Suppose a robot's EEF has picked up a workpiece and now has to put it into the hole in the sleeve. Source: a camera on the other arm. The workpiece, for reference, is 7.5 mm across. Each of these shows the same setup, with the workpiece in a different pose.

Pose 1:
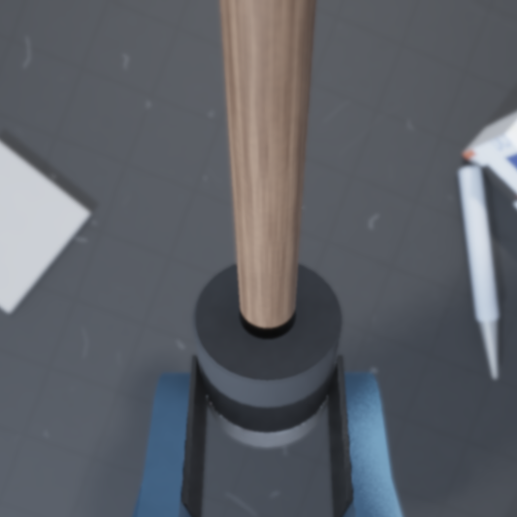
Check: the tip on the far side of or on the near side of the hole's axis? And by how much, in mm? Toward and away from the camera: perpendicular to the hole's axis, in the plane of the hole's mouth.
0 mm
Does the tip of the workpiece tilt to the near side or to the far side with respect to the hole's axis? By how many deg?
0°
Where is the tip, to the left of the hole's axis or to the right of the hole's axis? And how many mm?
0 mm
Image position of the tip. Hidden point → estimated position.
(267, 303)
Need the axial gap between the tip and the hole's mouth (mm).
3 mm

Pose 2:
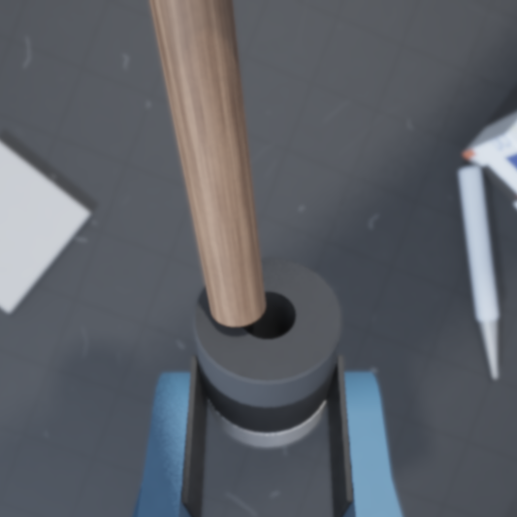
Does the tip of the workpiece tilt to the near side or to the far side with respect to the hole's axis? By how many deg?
near side, 12°
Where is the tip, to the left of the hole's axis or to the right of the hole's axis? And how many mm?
left, 4 mm
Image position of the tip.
(238, 306)
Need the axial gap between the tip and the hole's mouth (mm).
2 mm

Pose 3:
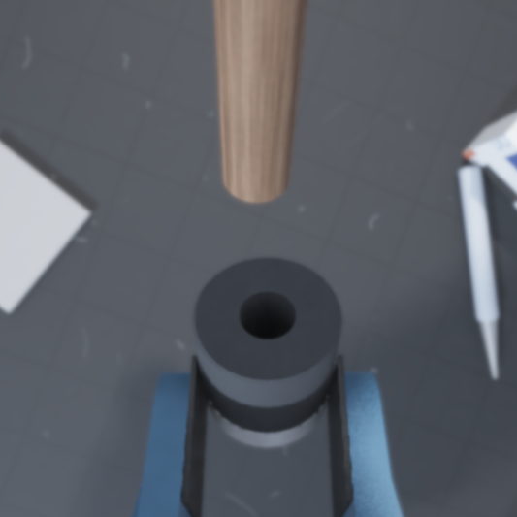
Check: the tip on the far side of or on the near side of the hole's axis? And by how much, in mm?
far side, 3 mm
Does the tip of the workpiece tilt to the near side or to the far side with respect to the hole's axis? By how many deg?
far side, 5°
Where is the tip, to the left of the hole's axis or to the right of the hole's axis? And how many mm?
left, 1 mm
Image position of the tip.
(256, 175)
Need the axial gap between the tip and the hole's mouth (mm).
23 mm

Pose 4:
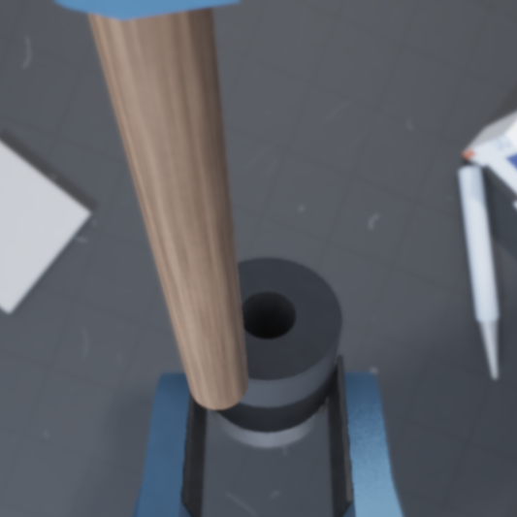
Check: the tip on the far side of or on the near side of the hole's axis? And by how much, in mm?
near side, 10 mm
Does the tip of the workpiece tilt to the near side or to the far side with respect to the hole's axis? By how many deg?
near side, 1°
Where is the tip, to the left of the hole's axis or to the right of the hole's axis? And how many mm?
left, 7 mm
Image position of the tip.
(219, 382)
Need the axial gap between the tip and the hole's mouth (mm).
0 mm

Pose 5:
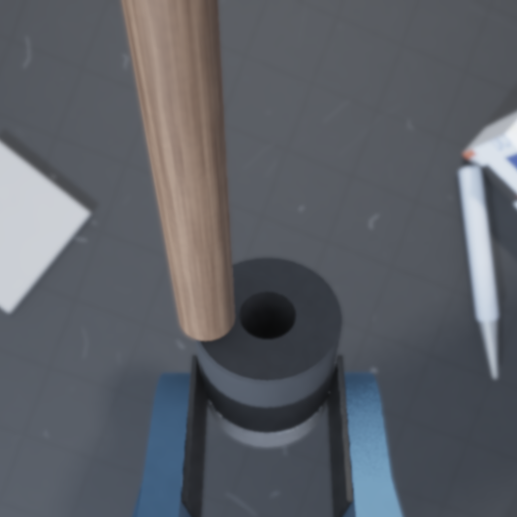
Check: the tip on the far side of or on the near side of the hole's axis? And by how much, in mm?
near side, 1 mm
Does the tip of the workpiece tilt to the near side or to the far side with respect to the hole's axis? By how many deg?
near side, 3°
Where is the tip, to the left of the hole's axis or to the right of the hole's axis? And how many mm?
left, 8 mm
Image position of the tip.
(207, 317)
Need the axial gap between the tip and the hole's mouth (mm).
2 mm

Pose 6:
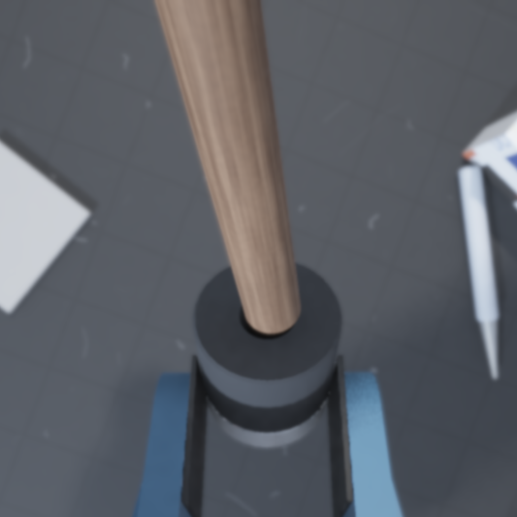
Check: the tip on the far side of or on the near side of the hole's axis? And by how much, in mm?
near side, 1 mm
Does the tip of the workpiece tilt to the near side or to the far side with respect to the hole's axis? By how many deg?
far side, 3°
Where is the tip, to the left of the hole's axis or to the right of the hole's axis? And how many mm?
right, 1 mm
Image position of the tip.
(272, 308)
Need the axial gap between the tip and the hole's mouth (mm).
3 mm

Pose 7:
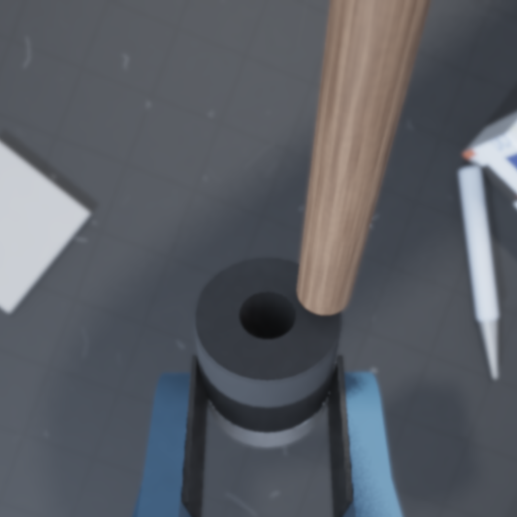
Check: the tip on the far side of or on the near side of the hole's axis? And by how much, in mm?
far side, 3 mm
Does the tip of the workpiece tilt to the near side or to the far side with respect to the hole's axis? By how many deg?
far side, 4°
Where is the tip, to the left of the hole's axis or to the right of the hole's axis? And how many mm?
right, 8 mm
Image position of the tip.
(324, 290)
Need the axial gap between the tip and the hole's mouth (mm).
3 mm

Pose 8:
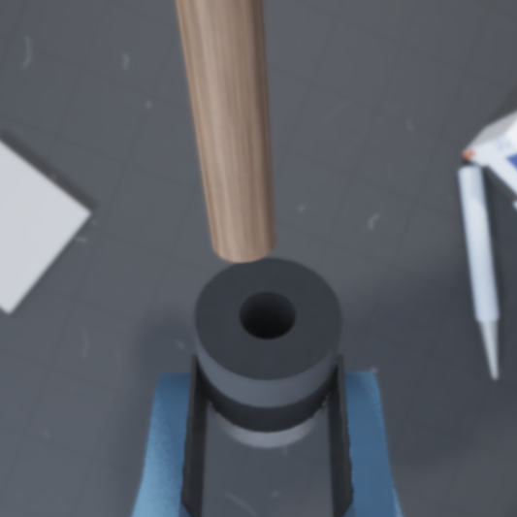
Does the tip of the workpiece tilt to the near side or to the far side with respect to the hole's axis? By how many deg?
near side, 11°
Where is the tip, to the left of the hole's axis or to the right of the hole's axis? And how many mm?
left, 3 mm
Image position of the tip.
(244, 241)
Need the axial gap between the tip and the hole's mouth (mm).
16 mm
